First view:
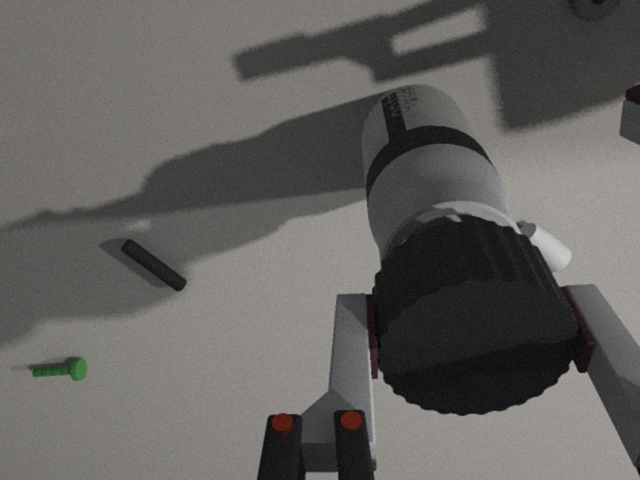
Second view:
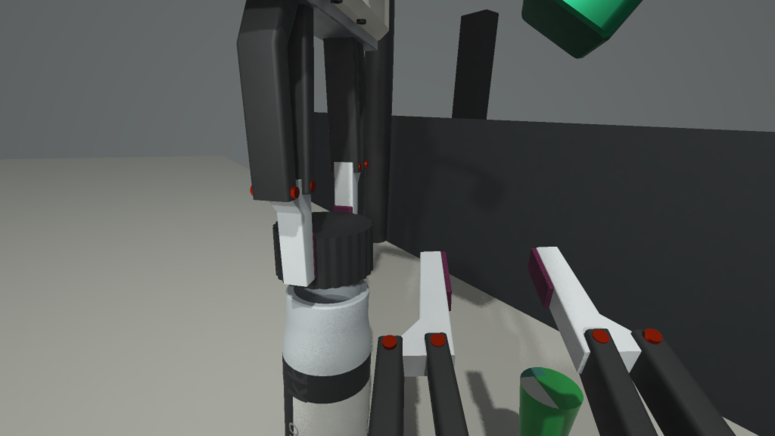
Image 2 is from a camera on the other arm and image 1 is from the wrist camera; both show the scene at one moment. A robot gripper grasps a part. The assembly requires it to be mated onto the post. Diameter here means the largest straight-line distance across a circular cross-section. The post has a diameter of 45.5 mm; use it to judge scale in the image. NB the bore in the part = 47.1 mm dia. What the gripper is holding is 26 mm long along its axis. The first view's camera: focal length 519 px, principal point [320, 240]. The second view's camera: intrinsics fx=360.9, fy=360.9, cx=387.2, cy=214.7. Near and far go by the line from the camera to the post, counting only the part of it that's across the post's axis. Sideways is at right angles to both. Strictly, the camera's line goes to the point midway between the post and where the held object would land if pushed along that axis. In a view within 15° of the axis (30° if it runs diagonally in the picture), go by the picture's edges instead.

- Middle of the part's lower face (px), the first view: [458, 290]
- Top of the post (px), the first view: [452, 264]
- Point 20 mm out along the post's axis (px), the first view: [465, 305]
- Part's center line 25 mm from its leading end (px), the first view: [475, 353]
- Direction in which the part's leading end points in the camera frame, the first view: [0.03, -0.58, 0.81]
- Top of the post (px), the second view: [328, 287]
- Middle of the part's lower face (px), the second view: [325, 268]
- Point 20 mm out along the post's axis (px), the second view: [328, 253]
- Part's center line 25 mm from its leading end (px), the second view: [324, 224]
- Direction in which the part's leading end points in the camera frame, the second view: [-0.01, 0.97, 0.25]
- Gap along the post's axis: 11.0 mm
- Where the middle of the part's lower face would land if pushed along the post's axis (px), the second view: [325, 286]
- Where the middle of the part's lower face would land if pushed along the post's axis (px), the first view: [451, 269]
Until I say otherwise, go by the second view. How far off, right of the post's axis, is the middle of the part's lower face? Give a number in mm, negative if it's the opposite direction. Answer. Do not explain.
-1.5
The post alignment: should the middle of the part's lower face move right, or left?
Right
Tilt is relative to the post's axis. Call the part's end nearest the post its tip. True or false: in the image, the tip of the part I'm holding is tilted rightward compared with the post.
True
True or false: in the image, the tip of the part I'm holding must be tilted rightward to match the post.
False
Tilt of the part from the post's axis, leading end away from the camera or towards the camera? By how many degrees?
Towards, 1°
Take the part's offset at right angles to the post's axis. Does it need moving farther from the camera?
No.
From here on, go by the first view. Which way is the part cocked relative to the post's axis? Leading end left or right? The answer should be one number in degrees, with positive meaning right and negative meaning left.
1
